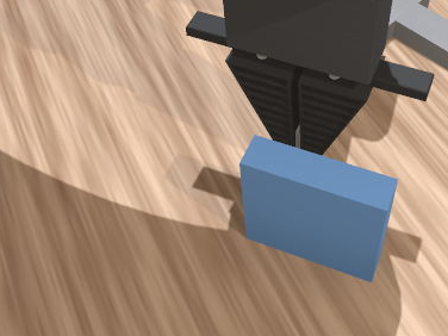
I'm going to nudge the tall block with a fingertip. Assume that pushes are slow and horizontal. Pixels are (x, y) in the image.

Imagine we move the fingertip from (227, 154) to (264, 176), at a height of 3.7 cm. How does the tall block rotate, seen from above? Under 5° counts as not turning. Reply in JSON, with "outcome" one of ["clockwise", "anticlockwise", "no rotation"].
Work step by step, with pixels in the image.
In the image, it goes mostly right.
The center of mass is at (315, 211).
The push's line passes through the center of mass.
Pushing right, through the center of mass, slides it with almost no turn.
Answer: {"outcome": "no rotation"}
